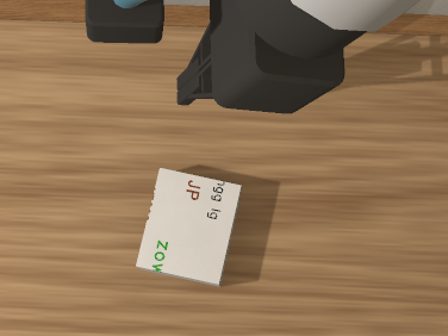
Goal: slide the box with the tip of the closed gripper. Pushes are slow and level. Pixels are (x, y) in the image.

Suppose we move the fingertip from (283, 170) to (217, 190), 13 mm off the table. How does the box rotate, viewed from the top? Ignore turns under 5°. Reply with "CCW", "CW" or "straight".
CCW

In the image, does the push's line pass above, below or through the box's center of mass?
Above it

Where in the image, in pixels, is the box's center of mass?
(190, 227)

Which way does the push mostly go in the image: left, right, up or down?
left
